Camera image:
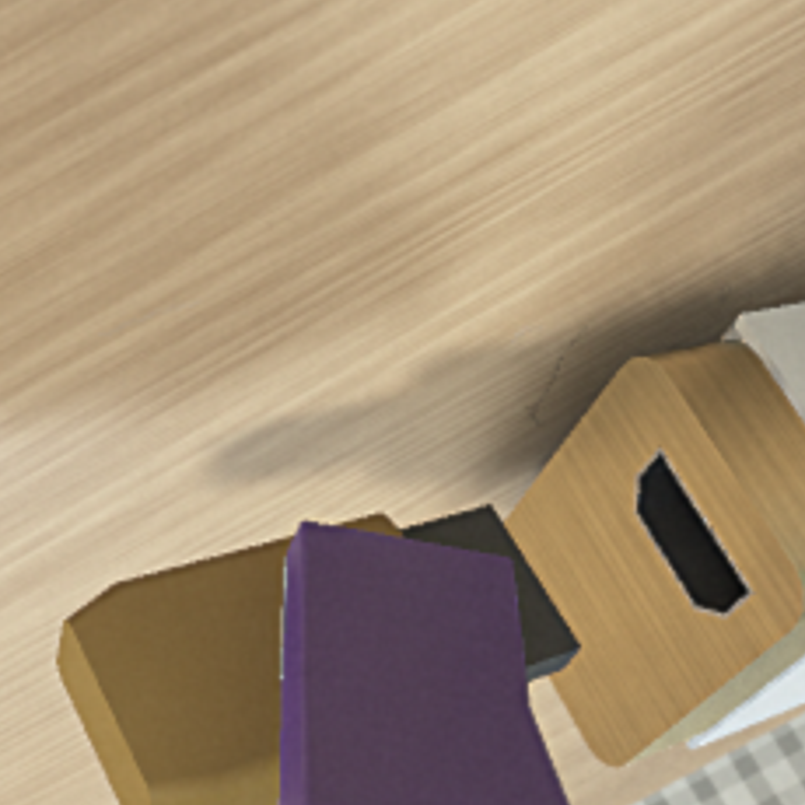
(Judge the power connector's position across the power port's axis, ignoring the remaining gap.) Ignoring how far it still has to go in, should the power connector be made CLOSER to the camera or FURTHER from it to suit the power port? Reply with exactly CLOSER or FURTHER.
CLOSER
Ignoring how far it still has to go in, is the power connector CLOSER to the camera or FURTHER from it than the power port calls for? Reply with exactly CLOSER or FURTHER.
FURTHER
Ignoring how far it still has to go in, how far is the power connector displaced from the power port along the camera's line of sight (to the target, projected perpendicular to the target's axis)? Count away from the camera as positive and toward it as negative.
+1.2 mm
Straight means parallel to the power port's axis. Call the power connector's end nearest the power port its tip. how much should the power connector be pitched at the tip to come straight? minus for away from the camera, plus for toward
-2°
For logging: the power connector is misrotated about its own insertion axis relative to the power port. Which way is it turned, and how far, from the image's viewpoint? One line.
counterclockwise 3 degrees
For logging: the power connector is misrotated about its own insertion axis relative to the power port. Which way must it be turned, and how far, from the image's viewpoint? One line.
clockwise 3 degrees
